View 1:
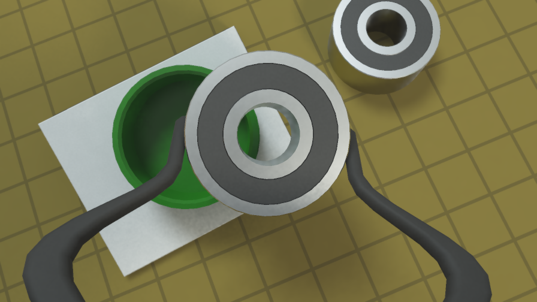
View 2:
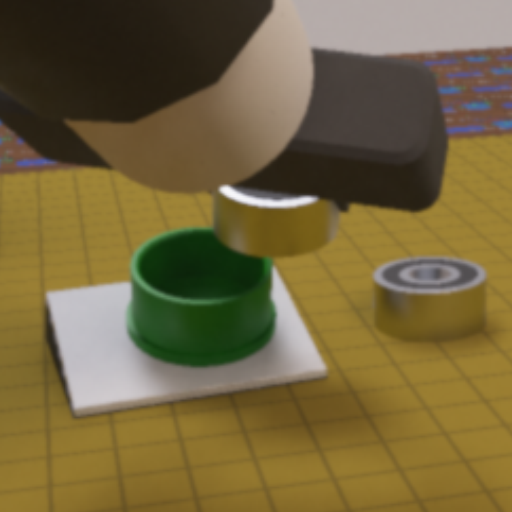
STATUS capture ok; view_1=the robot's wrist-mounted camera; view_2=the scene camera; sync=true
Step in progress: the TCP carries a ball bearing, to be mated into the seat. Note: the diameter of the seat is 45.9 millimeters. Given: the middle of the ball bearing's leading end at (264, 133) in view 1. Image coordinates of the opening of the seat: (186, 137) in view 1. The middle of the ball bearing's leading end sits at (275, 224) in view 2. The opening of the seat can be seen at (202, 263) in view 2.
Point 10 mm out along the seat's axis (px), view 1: (183, 137)
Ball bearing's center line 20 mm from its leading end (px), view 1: (268, 134)
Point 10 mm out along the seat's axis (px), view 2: (202, 240)
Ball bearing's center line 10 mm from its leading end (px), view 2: (276, 199)
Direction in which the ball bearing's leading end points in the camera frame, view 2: [-0.05, 0.89, 0.46]
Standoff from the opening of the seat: 0.0199 m
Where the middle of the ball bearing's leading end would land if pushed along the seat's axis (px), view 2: (274, 271)
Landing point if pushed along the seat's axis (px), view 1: (259, 133)
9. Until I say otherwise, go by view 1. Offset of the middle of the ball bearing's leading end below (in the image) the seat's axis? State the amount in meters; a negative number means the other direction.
-0.0014
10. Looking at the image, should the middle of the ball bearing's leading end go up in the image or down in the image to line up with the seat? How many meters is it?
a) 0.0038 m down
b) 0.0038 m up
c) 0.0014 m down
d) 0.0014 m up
c
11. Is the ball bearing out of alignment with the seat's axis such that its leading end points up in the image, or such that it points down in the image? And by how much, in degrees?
0°
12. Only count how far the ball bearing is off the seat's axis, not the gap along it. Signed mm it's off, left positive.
-26.5 mm
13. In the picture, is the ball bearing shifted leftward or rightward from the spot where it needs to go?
It's shifted rightward.
